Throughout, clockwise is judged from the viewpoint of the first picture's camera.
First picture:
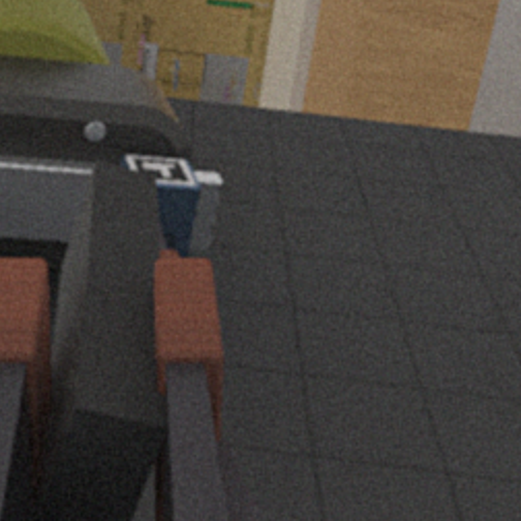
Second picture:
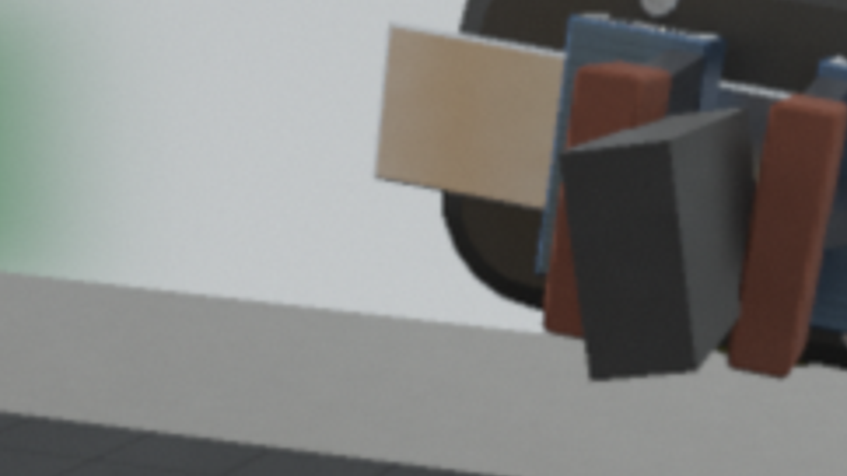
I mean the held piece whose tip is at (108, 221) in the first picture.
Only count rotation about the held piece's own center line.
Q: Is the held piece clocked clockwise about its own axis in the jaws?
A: yes
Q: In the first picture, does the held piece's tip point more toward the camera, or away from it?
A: away
